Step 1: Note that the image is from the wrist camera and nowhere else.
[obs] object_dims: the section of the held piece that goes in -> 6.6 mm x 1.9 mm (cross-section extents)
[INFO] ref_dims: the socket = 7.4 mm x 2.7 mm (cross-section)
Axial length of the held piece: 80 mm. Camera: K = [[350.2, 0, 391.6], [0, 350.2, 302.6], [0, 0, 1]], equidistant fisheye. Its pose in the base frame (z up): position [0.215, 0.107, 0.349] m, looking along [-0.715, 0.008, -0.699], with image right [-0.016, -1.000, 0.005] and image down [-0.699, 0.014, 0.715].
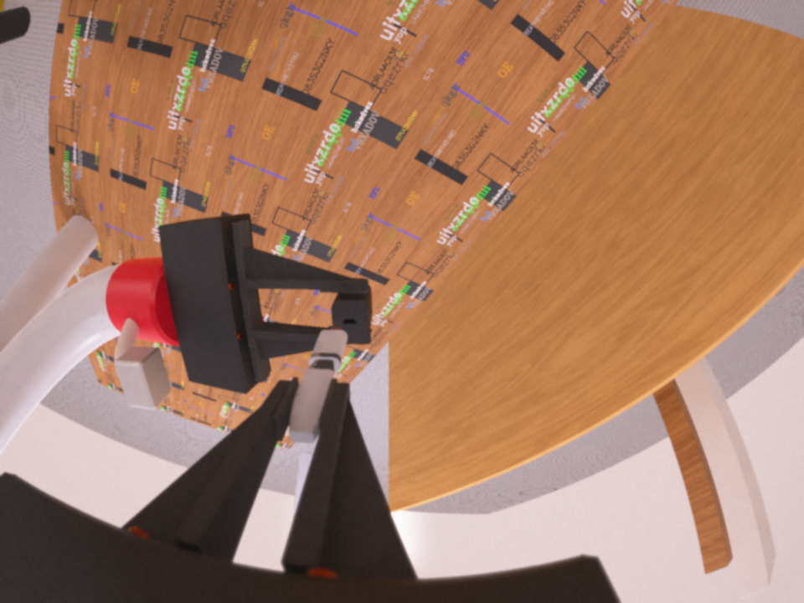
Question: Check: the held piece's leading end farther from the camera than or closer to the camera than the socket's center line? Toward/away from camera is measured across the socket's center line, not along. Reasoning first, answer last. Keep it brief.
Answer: Tip at (336, 328), socket at (349, 321)
Gap along the axis ≈ 9.2 mm
Pushed straight in, it lands at (338, 321)
Its miss has a component of 3.8 px farther from the camera
Scale that way ≈ 1.73 px/mm
Offset = 3.8 / 1.73 = 2.2 mm
Answer: Farther
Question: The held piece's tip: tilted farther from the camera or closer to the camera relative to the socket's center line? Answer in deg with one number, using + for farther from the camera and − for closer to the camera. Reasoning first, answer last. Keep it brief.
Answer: If it were straight, the held piece would be seen about 23° from end-on
It's seen about 27° from end-on
Its tail end leans 27 - 23 = 4° farther from the camera, so its tip points closer to the camera
Answer: -4
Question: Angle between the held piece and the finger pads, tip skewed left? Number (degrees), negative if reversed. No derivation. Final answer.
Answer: 0
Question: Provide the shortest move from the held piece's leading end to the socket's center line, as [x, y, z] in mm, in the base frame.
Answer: [0.0, -6.0, -0.1]
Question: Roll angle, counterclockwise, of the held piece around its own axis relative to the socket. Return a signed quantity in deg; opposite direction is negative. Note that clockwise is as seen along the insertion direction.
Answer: -2
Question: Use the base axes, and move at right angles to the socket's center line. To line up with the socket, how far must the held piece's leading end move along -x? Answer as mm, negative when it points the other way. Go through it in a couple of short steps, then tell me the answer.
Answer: Move right ≈ 5.6 mm, along [-0.32, -0.93, 0.16]
Move farther from the camera ≈ -2.2 mm, along [-0.82, 0.36, 0.44]
x: 5.6 × -0.32 + -2.2 × -0.82 = 0.0 mm
Answer: 0.0
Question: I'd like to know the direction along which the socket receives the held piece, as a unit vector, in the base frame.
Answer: [-0.47, 0.01, -0.88]
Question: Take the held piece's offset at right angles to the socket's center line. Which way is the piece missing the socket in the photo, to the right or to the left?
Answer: It's missing it to the left.
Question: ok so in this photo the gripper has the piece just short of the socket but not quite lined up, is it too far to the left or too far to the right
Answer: too far to the left
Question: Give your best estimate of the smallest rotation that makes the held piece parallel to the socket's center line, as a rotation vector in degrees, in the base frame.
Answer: [1, 4, 0]
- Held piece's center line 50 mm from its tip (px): (318, 383)
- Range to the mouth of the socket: 18.8 cm
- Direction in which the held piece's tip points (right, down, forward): [0.00, -0.37, 0.93]
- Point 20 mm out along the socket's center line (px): (345, 336)
